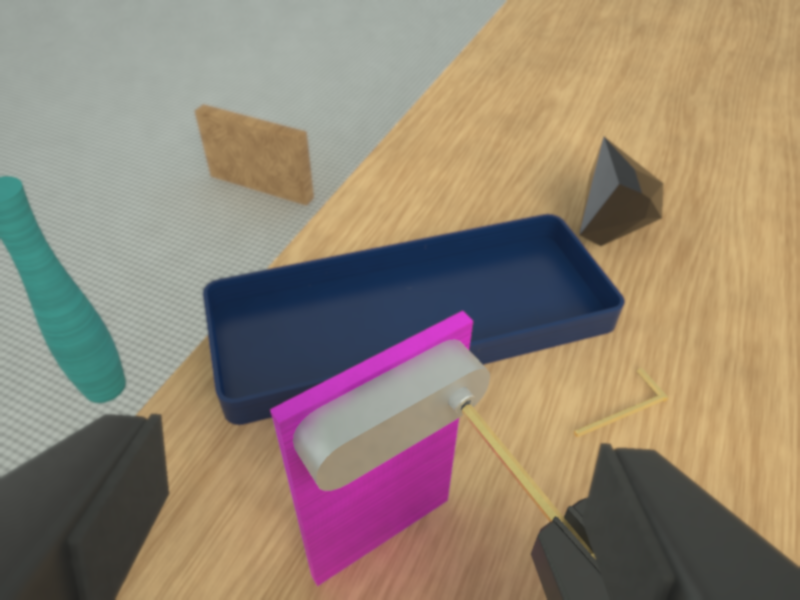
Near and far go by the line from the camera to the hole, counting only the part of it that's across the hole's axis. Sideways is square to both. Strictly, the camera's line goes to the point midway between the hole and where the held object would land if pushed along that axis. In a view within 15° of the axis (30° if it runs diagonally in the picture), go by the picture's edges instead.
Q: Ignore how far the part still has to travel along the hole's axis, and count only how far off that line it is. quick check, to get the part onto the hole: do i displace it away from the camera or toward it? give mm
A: toward the camera, 1 mm
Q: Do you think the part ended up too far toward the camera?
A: No
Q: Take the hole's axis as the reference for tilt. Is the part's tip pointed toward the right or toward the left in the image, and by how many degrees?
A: Toward the right, 2°
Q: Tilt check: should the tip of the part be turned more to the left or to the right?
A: left
